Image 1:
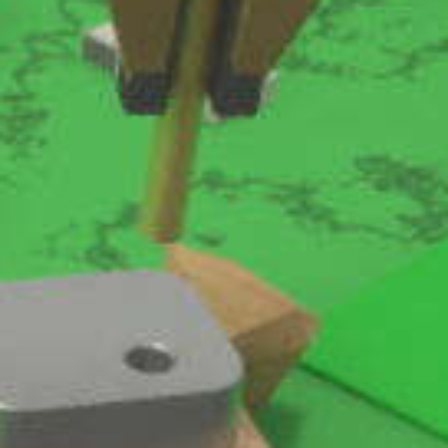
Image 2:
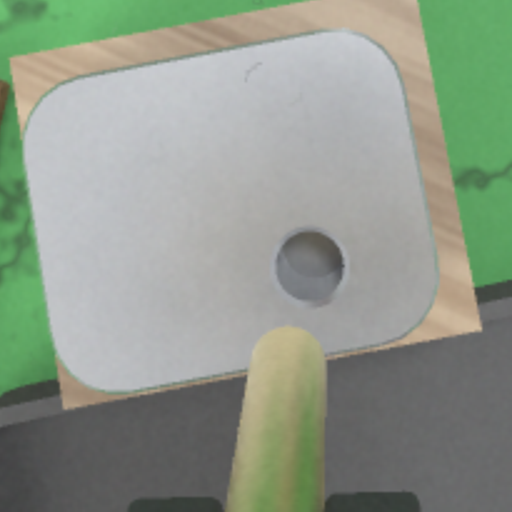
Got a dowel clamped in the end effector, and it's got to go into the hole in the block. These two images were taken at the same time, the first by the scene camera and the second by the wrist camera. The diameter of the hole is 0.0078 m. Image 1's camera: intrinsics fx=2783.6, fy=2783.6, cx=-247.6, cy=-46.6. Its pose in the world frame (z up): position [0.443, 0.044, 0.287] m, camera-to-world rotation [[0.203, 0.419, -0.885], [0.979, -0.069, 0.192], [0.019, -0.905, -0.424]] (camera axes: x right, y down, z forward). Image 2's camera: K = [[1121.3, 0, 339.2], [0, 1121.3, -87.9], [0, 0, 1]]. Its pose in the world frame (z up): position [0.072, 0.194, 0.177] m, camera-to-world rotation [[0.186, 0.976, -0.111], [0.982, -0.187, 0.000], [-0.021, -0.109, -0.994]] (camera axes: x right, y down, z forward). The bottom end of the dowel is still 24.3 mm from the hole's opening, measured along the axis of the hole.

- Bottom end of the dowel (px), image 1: (160,234)
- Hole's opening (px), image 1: (149,357)
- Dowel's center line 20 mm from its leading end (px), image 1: (178,126)
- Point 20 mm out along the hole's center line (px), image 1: (160,247)
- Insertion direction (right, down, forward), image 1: [-0.02, 0.91, 0.42]
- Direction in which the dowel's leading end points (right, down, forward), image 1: [-0.05, 0.85, 0.53]
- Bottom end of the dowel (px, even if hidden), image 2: (288,360)
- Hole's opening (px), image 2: (309,267)
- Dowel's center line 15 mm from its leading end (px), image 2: (281,440)
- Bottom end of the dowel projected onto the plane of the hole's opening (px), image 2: (302,298)
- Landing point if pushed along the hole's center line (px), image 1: (148,369)
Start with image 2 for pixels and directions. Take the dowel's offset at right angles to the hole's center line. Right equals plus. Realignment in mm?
1 mm
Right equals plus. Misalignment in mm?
-1 mm
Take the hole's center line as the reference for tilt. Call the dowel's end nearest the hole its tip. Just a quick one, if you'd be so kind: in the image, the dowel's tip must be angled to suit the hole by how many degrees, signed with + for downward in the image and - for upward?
+7°
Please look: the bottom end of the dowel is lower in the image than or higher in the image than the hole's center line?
Lower
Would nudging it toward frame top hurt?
No
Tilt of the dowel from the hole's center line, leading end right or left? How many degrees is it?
2° left
